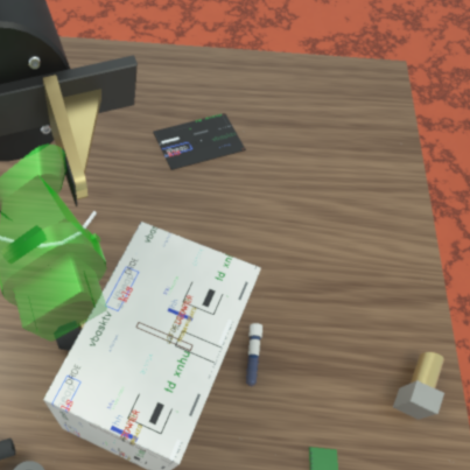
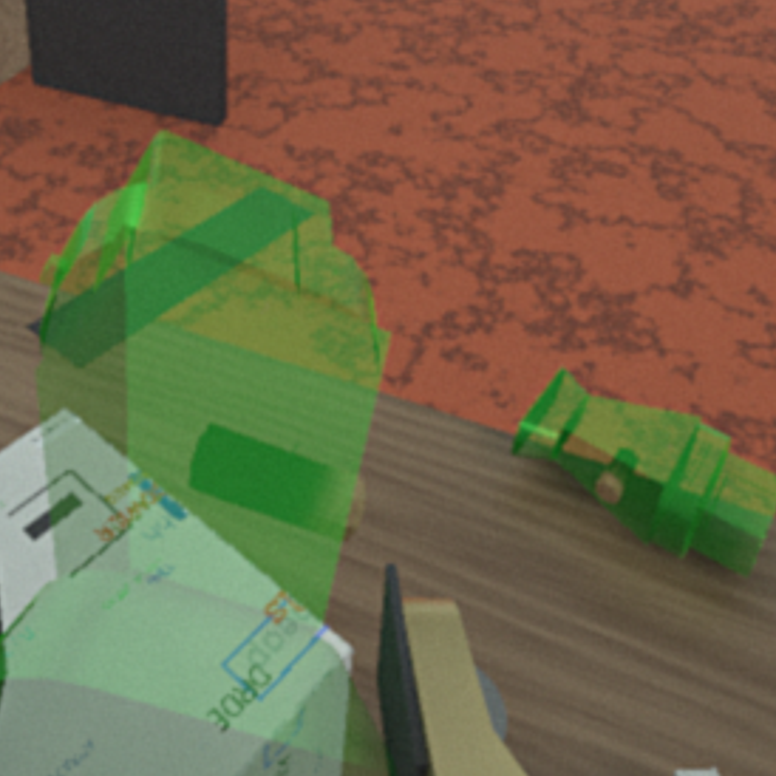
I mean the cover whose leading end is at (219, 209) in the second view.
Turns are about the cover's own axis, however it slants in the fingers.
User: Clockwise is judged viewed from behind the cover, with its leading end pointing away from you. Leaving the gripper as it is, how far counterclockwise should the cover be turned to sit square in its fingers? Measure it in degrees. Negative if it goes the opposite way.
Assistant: 27
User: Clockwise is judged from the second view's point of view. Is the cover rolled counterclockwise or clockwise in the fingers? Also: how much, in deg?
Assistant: 27° clockwise
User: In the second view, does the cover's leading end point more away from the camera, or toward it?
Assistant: away
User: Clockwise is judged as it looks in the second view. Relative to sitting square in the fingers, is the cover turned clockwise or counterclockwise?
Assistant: clockwise
